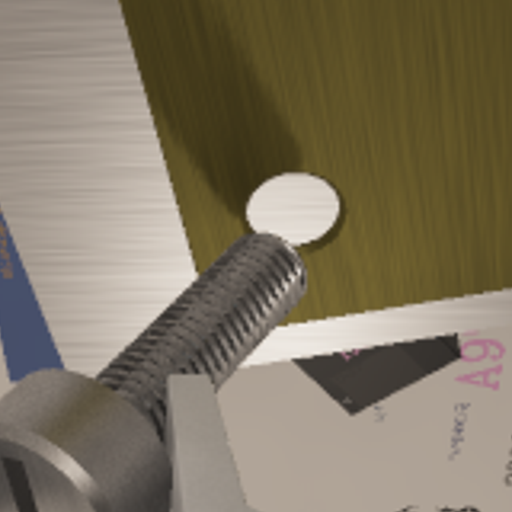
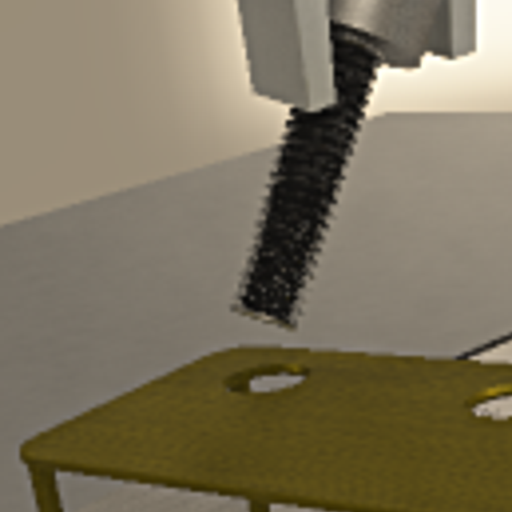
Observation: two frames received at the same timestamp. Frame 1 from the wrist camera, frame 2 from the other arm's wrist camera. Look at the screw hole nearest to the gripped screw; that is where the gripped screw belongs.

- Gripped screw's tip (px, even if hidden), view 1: (269, 268)
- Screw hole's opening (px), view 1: (293, 215)
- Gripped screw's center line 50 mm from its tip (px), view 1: (117, 425)
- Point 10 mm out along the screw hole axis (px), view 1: (295, 249)
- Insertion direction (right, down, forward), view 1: [0.08, -0.71, 0.70]
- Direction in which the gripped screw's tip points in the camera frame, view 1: [0.57, -0.56, 0.61]
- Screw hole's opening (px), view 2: (265, 378)
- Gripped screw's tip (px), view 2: (262, 320)
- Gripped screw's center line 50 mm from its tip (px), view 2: (337, 80)
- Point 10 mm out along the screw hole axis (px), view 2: (258, 331)
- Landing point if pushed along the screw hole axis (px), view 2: (270, 369)
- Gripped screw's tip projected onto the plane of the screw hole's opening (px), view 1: (268, 232)
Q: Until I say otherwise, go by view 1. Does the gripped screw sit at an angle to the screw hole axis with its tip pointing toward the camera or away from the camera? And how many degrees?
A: Away, 9 degrees
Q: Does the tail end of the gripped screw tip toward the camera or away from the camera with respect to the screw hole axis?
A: Toward
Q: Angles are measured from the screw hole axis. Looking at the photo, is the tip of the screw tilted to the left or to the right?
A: To the right.
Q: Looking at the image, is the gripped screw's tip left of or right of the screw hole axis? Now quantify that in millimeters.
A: Left, 5 mm
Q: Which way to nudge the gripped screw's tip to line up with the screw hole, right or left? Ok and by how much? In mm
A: Right, 5 mm
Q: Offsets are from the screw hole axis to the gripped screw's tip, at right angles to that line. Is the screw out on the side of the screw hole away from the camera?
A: Yes
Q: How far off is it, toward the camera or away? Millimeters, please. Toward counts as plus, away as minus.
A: -3 mm
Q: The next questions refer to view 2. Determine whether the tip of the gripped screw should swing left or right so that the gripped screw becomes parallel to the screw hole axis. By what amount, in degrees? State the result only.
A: Right, 27 degrees
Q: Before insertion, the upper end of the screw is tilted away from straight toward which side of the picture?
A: Right
